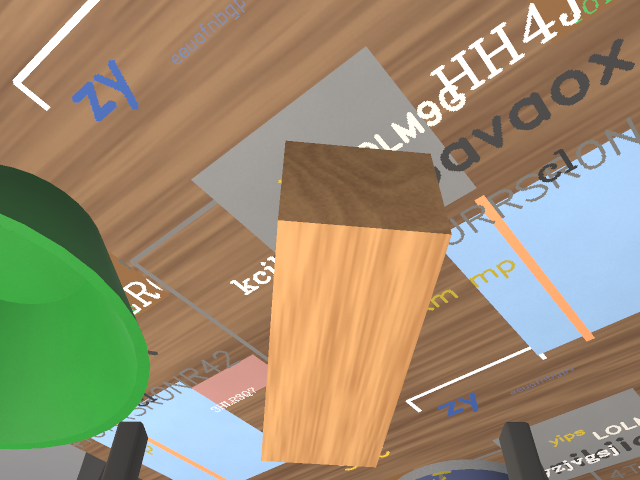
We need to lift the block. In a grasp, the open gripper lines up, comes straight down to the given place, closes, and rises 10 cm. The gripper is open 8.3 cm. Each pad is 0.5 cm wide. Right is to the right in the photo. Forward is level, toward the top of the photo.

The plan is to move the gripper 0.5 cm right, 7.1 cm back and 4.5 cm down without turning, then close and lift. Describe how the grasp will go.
It's held firmly, and lifts cleanly.

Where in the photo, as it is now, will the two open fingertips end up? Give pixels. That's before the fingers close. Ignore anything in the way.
[225, 425] and [448, 426]

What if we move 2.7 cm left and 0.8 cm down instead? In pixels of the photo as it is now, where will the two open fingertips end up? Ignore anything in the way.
[45, 399] and [383, 399]

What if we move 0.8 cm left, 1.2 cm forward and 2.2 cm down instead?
[127, 323] and [459, 324]

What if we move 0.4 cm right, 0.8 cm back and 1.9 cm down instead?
[182, 381] and [492, 381]

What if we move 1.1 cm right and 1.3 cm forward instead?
[185, 398] and [563, 398]

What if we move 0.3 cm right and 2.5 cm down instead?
[180, 345] and [491, 345]

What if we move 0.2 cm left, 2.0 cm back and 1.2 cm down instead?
[164, 429] and [468, 429]

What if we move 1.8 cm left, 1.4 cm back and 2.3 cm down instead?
[109, 384] and [405, 385]

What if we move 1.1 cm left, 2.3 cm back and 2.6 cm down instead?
[145, 394] and [427, 394]
